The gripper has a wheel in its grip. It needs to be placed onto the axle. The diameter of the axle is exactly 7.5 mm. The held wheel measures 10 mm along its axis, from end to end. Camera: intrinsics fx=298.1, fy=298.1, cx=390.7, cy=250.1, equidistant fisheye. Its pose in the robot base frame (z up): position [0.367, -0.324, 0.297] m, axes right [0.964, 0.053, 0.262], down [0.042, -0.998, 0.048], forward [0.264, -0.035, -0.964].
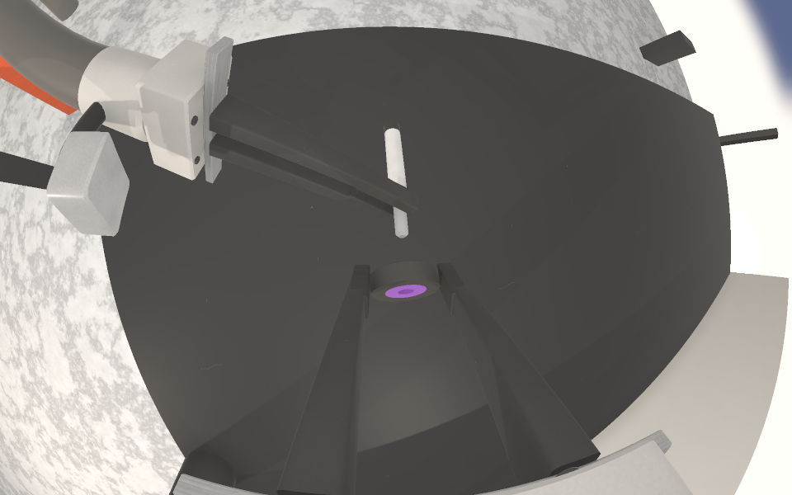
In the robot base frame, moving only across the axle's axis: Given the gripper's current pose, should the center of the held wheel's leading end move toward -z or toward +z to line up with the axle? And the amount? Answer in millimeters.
-z, 4.7 mm
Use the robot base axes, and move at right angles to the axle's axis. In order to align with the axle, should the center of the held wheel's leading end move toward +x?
yes
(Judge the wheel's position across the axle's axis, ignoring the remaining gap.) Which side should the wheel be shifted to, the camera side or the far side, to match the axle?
The far side, 5.9 mm.
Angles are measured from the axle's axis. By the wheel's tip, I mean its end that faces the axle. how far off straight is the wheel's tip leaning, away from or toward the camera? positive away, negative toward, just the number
+2.0°
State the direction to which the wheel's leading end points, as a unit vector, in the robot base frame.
[-0.03, 0.88, -0.48]
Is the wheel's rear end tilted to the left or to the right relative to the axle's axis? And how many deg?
right, 2.5°
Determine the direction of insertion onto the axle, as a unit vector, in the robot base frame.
[0.00, 0.90, -0.44]
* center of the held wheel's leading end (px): (403, 273)
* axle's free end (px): (402, 236)
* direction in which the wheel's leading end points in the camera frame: [-0.11, -0.90, 0.42]
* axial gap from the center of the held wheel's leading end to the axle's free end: 23.9 mm
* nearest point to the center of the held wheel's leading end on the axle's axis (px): (405, 276)
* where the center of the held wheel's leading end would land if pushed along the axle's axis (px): (399, 232)
